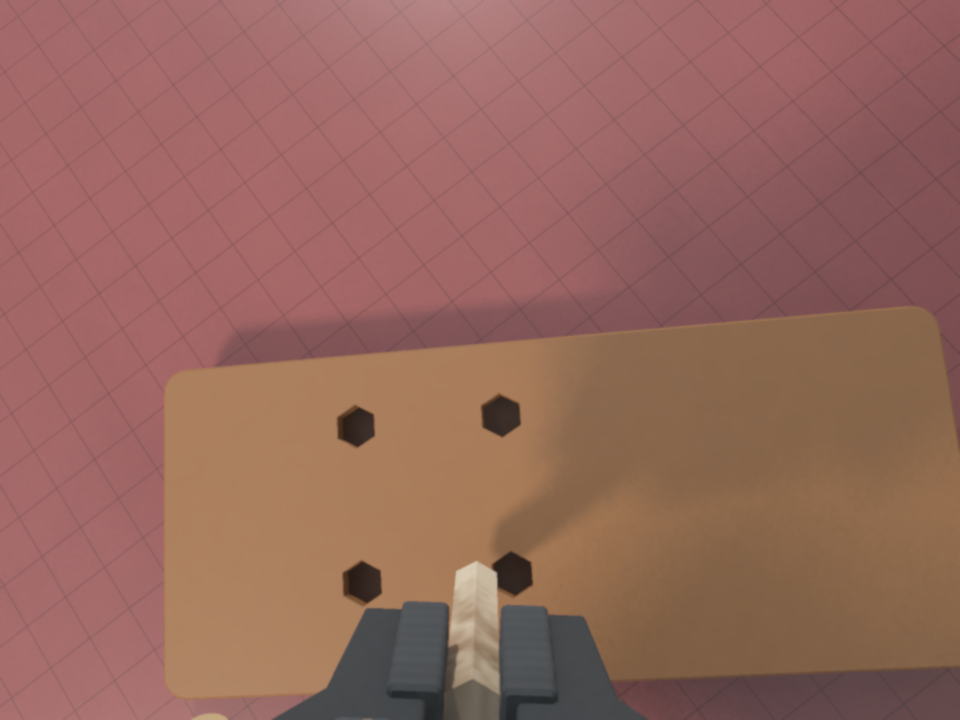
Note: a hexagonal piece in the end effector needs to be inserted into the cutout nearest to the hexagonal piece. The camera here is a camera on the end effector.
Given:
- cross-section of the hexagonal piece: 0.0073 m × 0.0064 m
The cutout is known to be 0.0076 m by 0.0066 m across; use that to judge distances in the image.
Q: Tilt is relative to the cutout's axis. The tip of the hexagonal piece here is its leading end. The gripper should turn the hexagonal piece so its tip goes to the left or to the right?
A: So the tip goes to the right.
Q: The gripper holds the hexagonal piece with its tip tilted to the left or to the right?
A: The tip is tilted to the left.
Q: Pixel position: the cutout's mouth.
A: [512, 574]
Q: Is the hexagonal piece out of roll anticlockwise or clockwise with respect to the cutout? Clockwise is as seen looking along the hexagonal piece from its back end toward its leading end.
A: clockwise
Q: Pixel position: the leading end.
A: [476, 583]
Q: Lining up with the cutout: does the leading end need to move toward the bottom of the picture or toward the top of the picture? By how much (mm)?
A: up, 0.6 mm
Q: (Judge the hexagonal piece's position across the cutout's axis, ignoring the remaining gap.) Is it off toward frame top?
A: No
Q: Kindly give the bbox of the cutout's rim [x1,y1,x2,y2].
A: [492, 552, 532, 597]
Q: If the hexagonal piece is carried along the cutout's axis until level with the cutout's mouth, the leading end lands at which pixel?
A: [481, 578]
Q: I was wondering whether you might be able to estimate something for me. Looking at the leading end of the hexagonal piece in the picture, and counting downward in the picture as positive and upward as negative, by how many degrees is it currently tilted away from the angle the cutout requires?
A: -17°
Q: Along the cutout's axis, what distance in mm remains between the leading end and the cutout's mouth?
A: Unclear when looking along the axis: probably 4 to 19 mm. A look from the side would help.
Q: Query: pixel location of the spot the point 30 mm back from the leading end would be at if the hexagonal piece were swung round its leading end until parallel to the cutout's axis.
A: [445, 611]
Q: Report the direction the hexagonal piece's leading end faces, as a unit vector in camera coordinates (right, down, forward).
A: [0.01, -0.14, 0.99]
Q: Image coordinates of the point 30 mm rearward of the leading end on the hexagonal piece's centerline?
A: [472, 686]
